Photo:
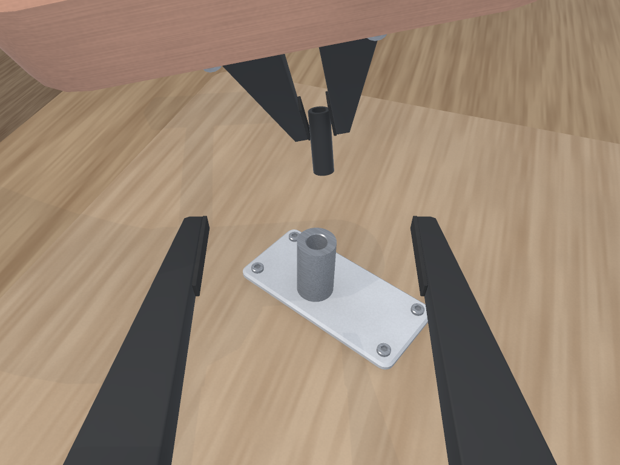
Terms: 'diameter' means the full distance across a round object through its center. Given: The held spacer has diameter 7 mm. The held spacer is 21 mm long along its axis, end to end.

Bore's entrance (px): (316, 241)
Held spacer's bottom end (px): (323, 171)
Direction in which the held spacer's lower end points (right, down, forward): [0.08, 0.84, 0.54]
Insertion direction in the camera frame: [-0.02, 0.71, 0.70]
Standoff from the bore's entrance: 31.3 mm
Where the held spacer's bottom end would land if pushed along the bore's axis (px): (320, 237)

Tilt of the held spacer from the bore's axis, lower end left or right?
Right

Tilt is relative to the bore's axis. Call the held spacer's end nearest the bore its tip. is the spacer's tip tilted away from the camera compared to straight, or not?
no

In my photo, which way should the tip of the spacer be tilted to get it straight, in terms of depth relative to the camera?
Away from the camera

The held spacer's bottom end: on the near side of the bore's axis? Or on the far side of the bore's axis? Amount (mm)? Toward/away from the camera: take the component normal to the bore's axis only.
Far side, 2.2 mm

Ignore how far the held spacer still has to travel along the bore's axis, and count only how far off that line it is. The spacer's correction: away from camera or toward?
Toward the camera.
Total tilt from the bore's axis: 13 degrees
